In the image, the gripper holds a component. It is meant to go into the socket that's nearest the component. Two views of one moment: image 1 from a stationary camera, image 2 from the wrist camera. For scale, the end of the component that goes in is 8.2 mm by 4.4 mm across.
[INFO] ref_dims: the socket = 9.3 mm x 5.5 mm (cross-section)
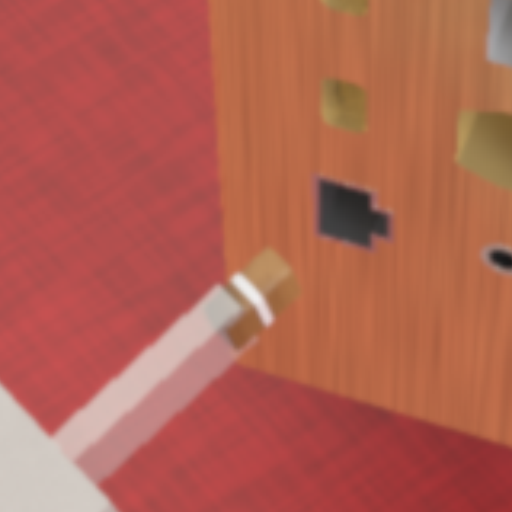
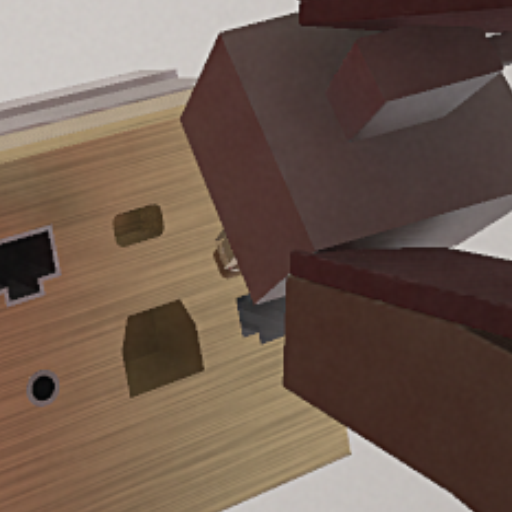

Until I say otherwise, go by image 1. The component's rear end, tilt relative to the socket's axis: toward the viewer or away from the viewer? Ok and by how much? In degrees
23 degrees away
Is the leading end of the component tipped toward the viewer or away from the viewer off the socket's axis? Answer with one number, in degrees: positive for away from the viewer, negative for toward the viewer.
-23
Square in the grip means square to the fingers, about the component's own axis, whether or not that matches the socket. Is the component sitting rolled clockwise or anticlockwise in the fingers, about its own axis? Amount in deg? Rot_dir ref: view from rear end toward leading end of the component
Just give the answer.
18 degrees anticlockwise
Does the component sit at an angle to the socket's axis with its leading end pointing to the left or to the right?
right
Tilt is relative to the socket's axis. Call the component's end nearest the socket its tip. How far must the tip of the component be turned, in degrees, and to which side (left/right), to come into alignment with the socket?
24 degrees, left
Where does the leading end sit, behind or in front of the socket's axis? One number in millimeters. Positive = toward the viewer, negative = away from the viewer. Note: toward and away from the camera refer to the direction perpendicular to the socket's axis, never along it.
1.8
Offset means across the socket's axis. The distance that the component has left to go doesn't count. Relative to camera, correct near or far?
Far
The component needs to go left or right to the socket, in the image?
Left
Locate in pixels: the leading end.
(285, 269)
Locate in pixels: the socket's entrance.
(344, 105)
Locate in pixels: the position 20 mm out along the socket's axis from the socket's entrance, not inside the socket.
(285, 238)
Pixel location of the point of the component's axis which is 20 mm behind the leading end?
(154, 389)
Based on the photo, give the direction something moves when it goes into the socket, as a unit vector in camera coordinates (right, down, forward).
[0.35, -0.80, 0.49]
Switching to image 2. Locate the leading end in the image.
(243, 258)
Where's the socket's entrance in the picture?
(138, 225)
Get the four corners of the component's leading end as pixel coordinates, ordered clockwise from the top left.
(212, 251), (263, 236), (275, 264), (223, 279)
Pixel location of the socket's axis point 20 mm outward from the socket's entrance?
(212, 242)
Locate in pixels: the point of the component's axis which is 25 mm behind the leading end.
(294, 202)
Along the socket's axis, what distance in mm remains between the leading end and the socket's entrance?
24.8 mm
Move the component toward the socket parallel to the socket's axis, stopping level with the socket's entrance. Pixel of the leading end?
(148, 234)
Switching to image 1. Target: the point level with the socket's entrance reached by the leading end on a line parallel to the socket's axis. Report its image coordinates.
(359, 102)
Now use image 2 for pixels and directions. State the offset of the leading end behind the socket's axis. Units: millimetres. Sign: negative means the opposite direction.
2.1
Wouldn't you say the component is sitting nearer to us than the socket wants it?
No
